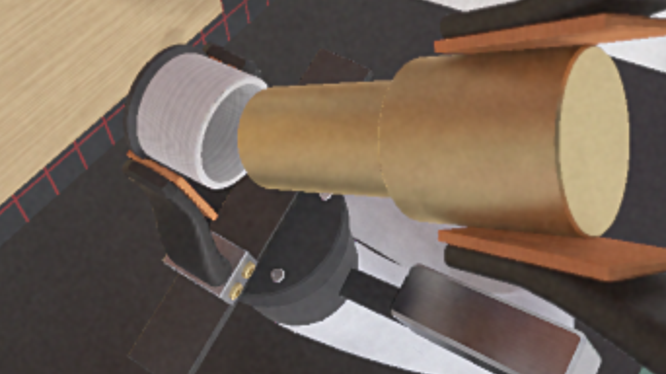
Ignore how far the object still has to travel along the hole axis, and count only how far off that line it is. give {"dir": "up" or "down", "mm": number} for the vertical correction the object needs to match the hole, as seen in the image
{"dir": "down", "mm": 2.7}
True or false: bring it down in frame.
True
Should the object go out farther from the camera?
Yes
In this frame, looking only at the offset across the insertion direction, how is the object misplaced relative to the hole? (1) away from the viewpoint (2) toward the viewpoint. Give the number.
2
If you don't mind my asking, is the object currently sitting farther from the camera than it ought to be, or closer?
closer
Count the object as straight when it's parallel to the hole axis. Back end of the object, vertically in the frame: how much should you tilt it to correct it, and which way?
16°, down
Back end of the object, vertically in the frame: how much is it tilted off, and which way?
16°, up
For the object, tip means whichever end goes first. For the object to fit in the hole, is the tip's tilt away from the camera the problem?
Yes
